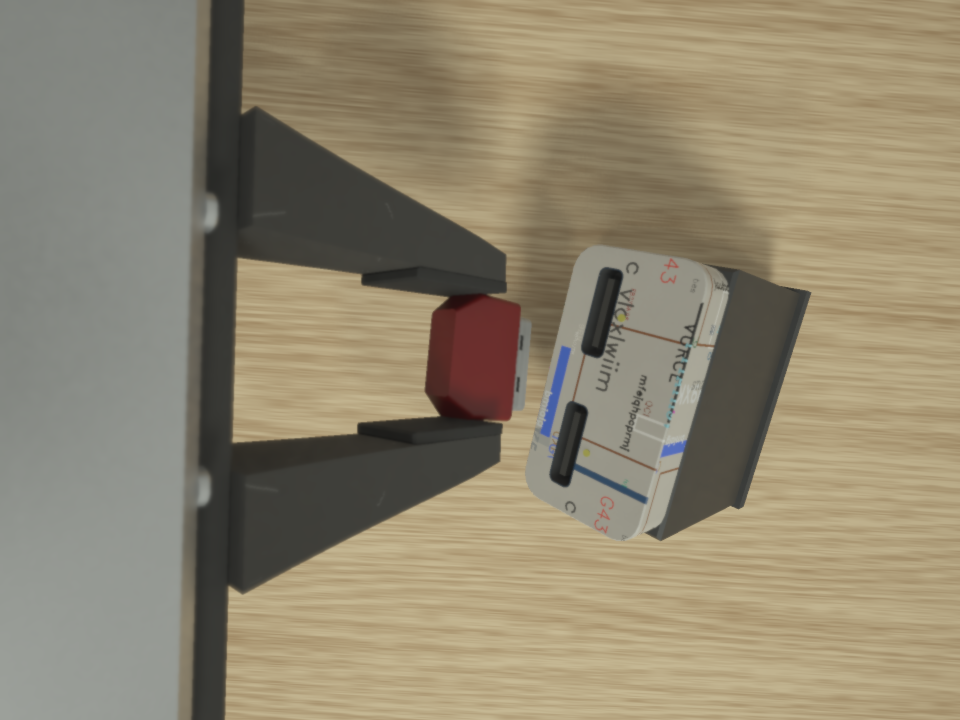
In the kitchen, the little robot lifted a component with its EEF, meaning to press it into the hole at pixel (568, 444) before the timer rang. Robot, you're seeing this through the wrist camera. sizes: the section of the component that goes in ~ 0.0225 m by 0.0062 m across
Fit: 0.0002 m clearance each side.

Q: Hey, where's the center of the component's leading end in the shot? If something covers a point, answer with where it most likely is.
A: [518, 364]
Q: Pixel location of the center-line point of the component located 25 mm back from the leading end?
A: [444, 353]
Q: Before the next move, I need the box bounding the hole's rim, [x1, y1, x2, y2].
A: [550, 402, 587, 486]
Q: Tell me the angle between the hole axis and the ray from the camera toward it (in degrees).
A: 34 deg
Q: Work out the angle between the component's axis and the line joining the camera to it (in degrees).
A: 40 deg
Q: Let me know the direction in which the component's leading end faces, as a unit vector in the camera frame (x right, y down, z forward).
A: [0.68, 0.10, 0.72]
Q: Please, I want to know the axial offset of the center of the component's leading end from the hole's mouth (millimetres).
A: 21 mm
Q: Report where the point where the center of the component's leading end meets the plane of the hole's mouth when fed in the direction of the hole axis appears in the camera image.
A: [567, 365]
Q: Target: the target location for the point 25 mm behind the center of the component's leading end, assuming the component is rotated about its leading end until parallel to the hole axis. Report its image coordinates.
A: [444, 363]
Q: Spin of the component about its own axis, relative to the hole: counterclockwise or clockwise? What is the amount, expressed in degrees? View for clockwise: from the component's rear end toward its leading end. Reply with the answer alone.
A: counterclockwise, 14 deg
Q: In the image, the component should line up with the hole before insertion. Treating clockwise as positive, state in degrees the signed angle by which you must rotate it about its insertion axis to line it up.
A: +14°
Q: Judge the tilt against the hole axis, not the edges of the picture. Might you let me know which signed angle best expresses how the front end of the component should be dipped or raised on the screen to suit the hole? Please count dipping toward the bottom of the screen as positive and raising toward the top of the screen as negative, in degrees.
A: -5°
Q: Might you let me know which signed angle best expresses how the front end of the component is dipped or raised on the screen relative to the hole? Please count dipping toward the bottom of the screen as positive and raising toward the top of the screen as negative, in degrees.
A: +5°
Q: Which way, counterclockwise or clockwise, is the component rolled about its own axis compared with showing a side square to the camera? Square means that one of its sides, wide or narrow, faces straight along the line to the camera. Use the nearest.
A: counterclockwise
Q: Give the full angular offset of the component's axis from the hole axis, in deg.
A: 5 deg
